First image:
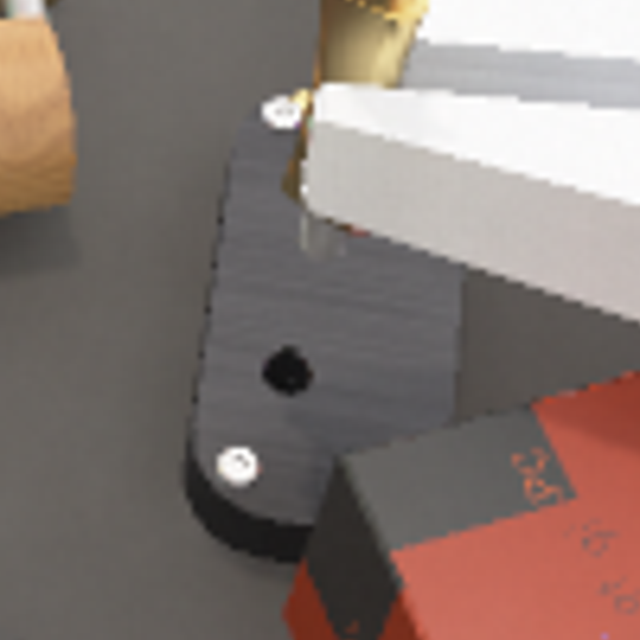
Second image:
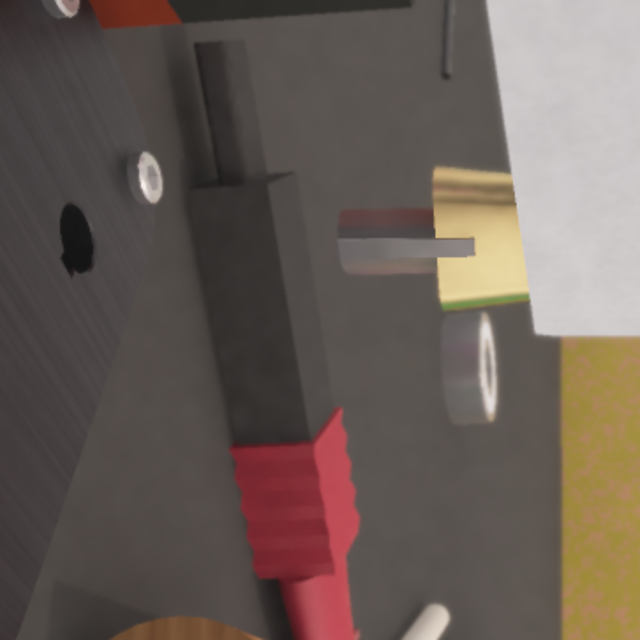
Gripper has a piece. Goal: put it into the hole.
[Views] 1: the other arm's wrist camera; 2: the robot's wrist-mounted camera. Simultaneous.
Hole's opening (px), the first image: (287, 373)
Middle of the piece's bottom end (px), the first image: (322, 242)
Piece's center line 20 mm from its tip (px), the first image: (346, 124)
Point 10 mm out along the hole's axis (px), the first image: (301, 325)
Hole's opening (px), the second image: (78, 238)
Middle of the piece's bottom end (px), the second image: (345, 241)
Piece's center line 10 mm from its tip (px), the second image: (469, 239)
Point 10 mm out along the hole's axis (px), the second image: (197, 231)
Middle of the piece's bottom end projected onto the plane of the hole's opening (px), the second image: (71, 257)
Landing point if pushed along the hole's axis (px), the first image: (288, 357)

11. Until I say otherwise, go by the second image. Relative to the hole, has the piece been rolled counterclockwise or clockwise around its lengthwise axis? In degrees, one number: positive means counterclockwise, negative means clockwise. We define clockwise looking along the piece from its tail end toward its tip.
-28.3

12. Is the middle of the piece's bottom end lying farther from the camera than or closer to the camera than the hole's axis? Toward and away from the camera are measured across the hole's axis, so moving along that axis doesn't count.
Closer

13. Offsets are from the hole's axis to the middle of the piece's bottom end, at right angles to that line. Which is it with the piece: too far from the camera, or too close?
Too close to the camera, 1.7 mm.

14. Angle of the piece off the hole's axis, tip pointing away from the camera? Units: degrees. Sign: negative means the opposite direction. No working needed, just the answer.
-0.8

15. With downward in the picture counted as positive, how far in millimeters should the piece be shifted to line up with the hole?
-1.4 mm

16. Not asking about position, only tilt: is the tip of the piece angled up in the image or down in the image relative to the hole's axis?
Up

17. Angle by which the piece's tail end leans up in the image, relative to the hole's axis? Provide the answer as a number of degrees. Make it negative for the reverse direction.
-2.4
